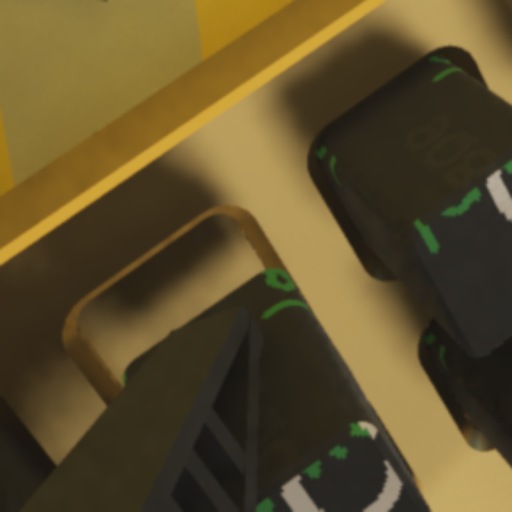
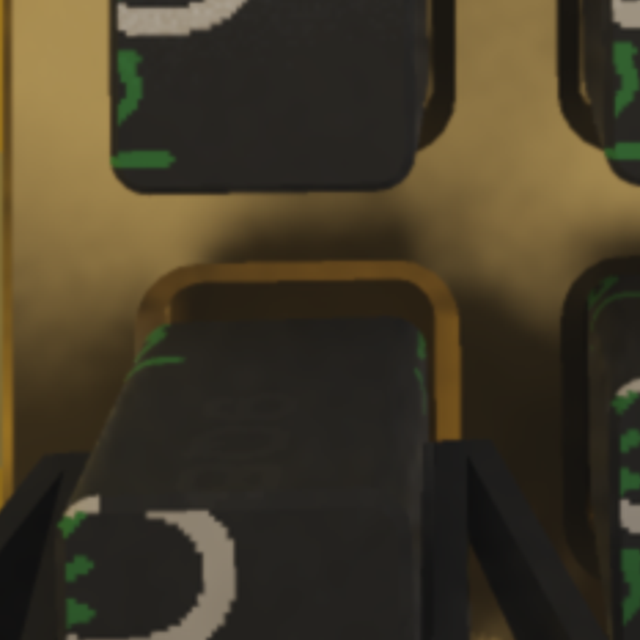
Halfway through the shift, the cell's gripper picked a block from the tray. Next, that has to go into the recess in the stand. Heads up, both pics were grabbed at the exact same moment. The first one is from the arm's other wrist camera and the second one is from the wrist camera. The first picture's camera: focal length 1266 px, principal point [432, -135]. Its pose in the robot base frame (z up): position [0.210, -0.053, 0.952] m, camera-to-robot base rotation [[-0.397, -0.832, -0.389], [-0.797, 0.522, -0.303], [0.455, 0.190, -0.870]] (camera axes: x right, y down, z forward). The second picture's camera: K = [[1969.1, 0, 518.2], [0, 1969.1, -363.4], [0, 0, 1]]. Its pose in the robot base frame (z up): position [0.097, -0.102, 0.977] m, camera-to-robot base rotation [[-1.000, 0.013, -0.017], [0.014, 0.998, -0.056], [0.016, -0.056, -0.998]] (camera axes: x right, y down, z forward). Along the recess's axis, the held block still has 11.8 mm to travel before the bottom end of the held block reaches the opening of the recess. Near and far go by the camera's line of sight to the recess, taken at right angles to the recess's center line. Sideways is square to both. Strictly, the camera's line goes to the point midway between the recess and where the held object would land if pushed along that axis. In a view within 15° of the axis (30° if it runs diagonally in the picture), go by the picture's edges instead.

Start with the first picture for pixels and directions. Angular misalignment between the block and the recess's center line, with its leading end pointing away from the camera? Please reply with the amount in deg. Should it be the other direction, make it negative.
0
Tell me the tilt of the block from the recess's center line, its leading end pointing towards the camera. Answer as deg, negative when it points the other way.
0
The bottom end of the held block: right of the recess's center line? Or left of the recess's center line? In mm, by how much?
Right, 1.8 mm
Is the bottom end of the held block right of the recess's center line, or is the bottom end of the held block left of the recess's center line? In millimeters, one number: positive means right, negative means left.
1.8
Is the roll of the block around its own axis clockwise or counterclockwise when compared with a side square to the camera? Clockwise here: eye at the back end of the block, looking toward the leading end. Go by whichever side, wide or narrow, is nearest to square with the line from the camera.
Counterclockwise
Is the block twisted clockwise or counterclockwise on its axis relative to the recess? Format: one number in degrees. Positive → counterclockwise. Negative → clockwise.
1
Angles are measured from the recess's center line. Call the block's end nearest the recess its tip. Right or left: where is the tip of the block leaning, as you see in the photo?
right
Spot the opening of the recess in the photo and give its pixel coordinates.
[195, 330]
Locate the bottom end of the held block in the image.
[240, 375]
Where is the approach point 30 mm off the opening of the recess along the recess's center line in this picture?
[281, 480]
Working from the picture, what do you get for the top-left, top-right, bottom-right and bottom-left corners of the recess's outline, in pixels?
[69, 325], [230, 210], [309, 335], [161, 449]
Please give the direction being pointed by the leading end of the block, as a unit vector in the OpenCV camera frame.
[-0.39, -0.23, 0.89]
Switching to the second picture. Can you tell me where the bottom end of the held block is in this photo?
[287, 457]
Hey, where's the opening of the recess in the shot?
[297, 427]
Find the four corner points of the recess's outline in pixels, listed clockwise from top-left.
[159, 289], [434, 284], [437, 565], [160, 571]
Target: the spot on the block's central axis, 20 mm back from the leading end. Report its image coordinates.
[255, 592]
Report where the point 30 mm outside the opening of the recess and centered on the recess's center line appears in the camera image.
[253, 584]
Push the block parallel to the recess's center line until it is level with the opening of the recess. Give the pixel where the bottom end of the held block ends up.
[301, 404]
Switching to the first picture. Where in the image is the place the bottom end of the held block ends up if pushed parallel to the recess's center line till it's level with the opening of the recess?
[209, 323]
